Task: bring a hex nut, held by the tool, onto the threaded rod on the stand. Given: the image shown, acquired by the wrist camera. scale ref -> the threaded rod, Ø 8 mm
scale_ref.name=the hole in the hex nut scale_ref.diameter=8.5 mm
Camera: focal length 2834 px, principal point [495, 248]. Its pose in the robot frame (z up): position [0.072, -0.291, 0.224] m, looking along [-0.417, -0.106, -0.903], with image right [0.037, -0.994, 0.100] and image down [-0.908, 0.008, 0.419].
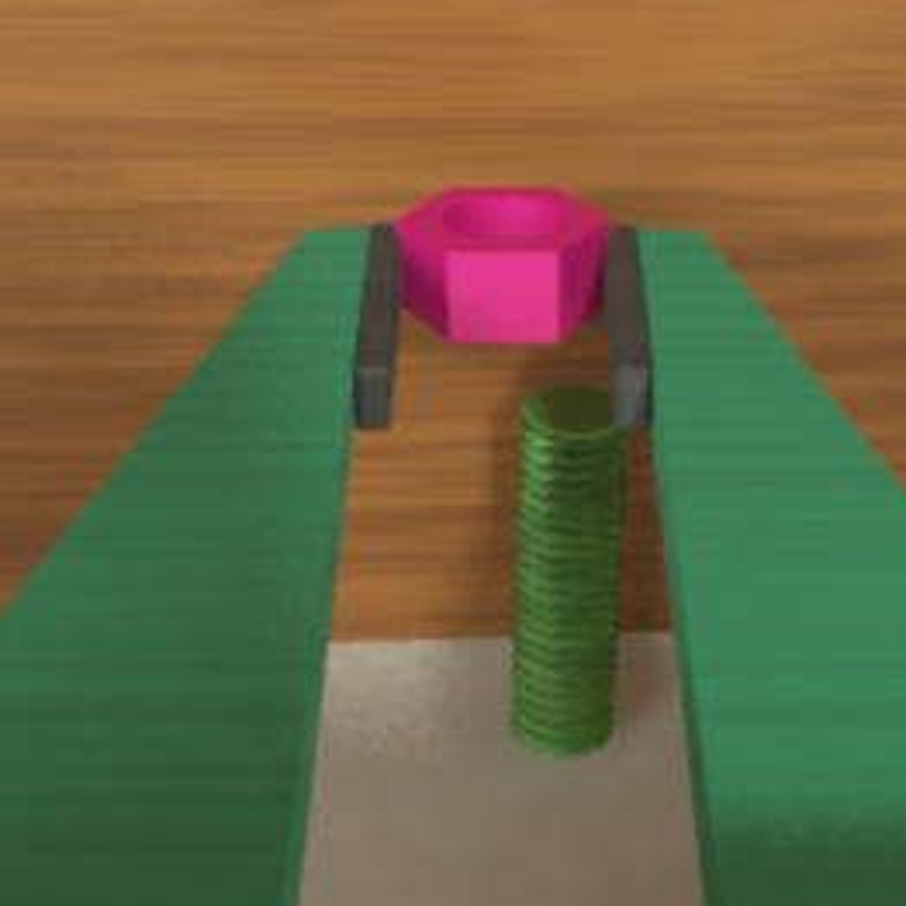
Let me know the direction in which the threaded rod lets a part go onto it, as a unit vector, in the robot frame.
[-1.00, -0.01, 0.00]
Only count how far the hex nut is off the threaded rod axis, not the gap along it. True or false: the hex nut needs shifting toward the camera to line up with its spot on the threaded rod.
False
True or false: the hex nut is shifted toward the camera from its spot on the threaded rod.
True
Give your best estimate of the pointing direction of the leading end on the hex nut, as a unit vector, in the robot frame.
[-1.00, -0.03, 0.06]
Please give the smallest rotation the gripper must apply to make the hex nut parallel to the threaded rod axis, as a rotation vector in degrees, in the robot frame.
[0, -4, -1]
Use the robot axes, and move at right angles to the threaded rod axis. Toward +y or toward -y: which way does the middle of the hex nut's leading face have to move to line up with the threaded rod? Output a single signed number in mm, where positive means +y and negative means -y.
-6
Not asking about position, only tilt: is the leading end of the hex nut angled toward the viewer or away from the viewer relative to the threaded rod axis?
Toward
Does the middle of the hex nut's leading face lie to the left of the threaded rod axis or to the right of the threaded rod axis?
Left
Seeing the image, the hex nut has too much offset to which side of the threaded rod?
The left
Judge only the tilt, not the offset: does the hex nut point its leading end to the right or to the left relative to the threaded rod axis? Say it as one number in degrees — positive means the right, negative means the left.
1
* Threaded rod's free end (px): [575, 407]
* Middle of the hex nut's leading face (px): [503, 309]
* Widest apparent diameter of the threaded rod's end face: 106 px
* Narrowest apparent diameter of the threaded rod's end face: 50 px
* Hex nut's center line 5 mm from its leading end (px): [503, 242]
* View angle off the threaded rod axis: 62 deg
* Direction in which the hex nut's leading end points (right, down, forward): [0.00, 0.93, 0.36]
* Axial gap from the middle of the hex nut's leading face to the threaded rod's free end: 9 mm
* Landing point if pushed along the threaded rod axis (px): [500, 426]
